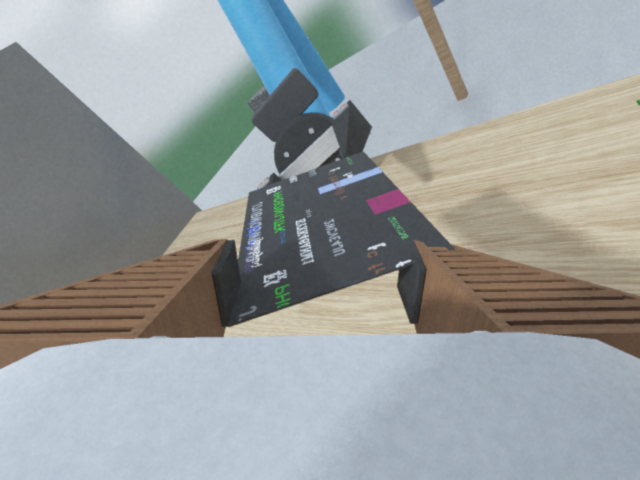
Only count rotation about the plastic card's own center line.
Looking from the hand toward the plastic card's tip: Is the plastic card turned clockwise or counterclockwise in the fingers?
counterclockwise
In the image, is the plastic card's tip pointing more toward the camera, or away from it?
away
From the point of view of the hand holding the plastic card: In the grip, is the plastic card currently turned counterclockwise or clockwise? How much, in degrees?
17° counterclockwise
